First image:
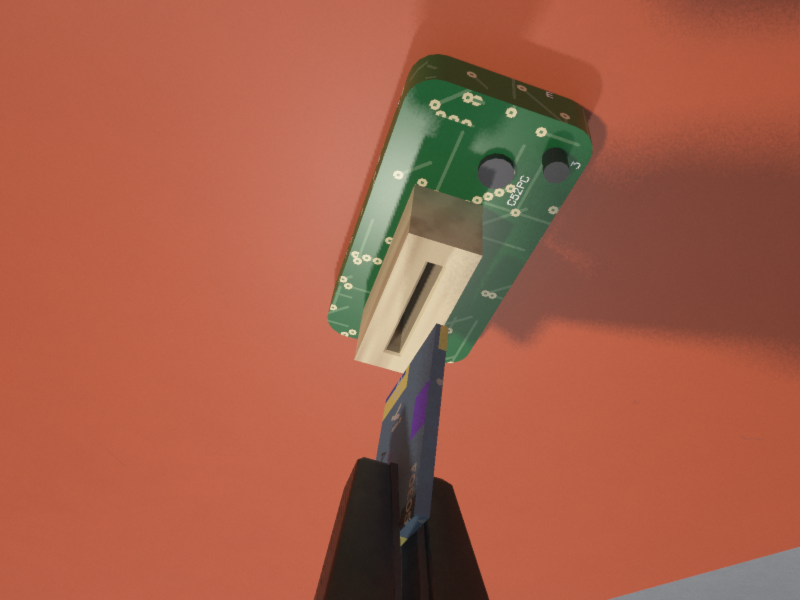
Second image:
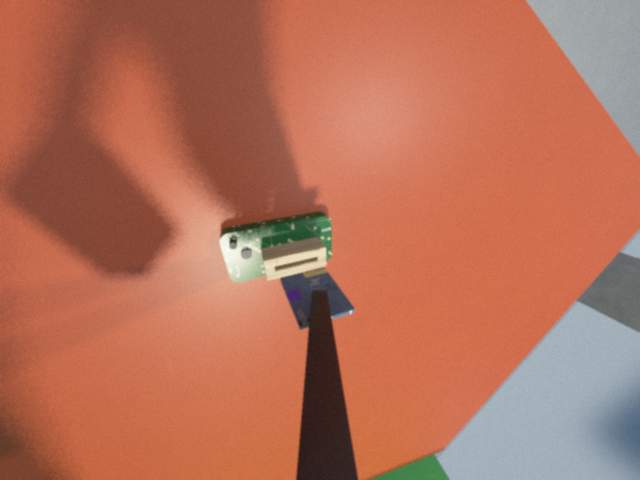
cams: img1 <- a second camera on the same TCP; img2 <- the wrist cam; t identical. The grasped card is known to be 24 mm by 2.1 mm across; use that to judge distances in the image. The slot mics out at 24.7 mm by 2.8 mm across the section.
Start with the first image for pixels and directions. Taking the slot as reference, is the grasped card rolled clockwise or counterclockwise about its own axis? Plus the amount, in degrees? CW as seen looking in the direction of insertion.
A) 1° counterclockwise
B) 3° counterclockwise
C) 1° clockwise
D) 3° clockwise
D

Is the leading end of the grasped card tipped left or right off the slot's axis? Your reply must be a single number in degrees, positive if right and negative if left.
+2

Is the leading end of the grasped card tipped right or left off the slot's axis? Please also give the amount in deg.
2° right

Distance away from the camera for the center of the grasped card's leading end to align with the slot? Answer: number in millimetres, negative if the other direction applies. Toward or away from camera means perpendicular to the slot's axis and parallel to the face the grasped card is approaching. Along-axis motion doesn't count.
-0.5

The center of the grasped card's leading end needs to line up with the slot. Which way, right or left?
left

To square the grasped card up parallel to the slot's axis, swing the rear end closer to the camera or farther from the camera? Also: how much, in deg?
2° closer

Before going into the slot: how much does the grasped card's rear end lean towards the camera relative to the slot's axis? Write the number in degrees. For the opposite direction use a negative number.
-2
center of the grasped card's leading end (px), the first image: [415, 365]
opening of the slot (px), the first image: [412, 312]
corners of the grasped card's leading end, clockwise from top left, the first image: [436, 322], [448, 326], [396, 402], [386, 398]
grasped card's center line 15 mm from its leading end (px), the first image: [404, 441]
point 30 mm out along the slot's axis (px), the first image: [396, 455]
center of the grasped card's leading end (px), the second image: [302, 273]
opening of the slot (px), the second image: [297, 263]
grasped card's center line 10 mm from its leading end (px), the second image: [309, 285]
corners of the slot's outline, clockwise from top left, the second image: [274, 266], [317, 256], [317, 260], [275, 271]
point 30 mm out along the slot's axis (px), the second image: [314, 298]
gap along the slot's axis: 11.8 mm
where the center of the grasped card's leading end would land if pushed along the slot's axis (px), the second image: [296, 261]
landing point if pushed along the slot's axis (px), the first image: [419, 315]
